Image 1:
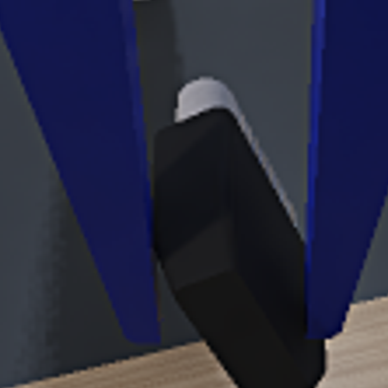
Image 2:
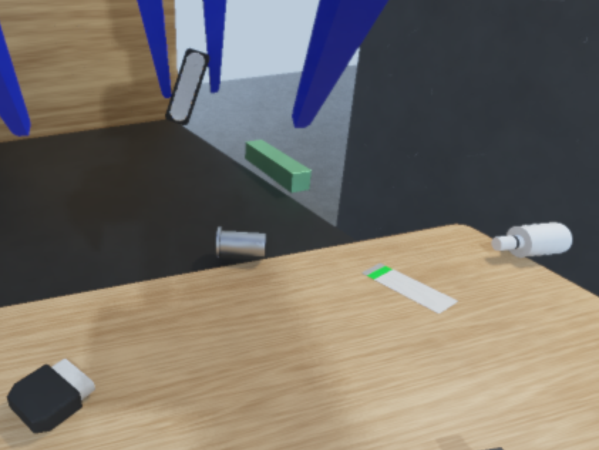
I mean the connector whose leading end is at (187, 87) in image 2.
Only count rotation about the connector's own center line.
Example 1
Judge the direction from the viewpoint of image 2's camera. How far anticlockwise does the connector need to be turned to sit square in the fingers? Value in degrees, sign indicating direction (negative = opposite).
24

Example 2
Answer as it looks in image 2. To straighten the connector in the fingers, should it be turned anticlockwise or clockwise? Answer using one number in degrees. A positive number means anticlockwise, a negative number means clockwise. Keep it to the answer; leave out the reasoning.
24

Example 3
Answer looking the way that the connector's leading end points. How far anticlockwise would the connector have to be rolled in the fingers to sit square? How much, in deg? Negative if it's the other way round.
-24
